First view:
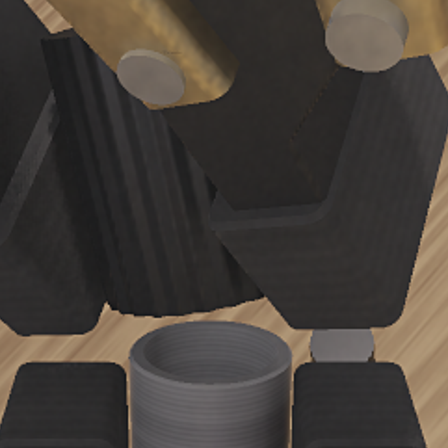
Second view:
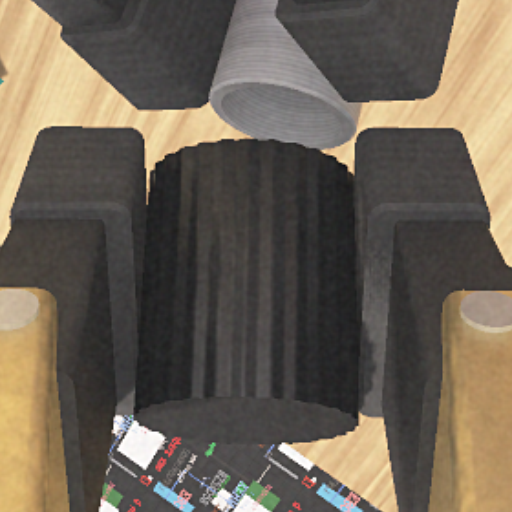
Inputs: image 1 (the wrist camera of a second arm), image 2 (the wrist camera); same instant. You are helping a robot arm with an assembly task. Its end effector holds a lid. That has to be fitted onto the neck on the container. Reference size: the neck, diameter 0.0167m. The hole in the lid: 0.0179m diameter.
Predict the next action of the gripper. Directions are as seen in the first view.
Tilt the lid's back end 12° right and 4° to the near side, pivoting on its leading end. Move the lid 1.6 mm to the far side. Then guide it straight on.
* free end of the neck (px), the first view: x=210, y=350
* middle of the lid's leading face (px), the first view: x=215, y=276
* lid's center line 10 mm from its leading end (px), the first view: x=193, y=176
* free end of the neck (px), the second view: x=281, y=117
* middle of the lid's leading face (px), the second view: x=251, y=182
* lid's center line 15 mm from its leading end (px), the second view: x=248, y=319
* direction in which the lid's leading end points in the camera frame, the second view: [0.03, -0.90, 0.44]
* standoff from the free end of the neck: 8.6 mm
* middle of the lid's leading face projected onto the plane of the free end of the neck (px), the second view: x=270, y=111
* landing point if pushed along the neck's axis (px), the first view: x=215, y=356
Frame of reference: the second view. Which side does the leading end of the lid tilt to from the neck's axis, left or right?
left
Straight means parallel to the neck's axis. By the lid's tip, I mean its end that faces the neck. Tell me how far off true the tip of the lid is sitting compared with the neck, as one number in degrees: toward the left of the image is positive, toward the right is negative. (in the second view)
12°
